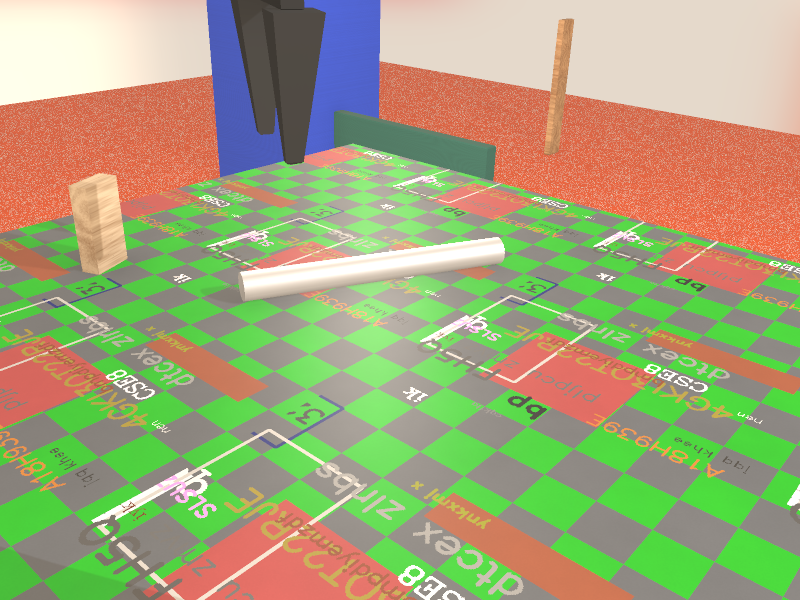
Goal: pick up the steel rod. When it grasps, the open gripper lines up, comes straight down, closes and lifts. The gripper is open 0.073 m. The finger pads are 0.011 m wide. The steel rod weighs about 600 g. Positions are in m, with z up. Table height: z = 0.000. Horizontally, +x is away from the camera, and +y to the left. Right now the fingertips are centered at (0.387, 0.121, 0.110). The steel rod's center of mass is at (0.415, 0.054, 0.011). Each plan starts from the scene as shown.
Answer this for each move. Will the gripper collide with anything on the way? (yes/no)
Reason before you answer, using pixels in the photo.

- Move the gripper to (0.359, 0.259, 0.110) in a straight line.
Path of the gripper's tip: (278, 147) to (58, 153)
Height above the table: 0.110 m to 0.110 m
Nothing is in the way.
Answer: no

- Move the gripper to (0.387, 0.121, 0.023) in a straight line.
Path of the gripper's tip: (278, 147) to (283, 265)
Height above the table: 0.110 m to 0.023 m
Nothing is in the way.
Answer: no
